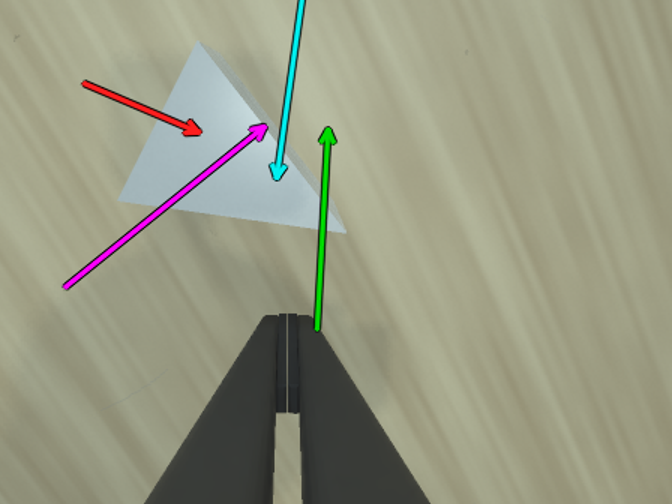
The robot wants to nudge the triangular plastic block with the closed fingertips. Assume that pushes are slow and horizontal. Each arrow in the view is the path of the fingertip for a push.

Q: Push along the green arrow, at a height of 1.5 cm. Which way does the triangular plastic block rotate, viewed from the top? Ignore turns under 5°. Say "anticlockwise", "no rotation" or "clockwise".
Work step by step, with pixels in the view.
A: The push goes from [317, 329] to [328, 129].
In the view, it goes mostly up.
The center of mass is at [230, 152].
The push's line passes right of the center of mass.
Pushing up, right of the center of mass, turns it counterclockwise.
Answer: anticlockwise
